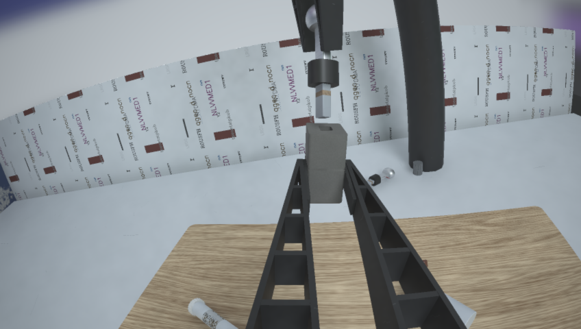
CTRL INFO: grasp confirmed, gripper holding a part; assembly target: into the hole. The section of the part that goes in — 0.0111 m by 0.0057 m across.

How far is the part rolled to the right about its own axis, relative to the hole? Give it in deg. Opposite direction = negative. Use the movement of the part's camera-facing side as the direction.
16

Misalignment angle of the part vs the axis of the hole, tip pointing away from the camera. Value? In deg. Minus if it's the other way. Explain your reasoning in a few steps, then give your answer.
If it were straight, the part would be seen about 78° from end-on
It's seen about 96° from end-on
Its rear end leans 96 - 78 = 18° further from the camera, so its tip points nearer to the camera
So: -18

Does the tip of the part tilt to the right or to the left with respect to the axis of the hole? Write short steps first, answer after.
Tip at (323, 117)
30 mm back along its center line: (323, 65)
If it were straight, that would be at (325, 63)
The difference has a component of 2.7 px to the left
At about 1.81 px/mm, that's 2.7 / 1.81 = 1.5 mm
Its rear end leans asin(1.5 / 30) = 3° that way, so its tip points to the right
So: right
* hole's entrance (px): (325, 128)
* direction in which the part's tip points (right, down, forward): [0.00, 1.00, 0.05]
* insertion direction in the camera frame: [-0.01, 0.94, 0.35]
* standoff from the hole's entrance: 6.1 mm
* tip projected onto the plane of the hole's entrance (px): (323, 128)
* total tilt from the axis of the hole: 18°
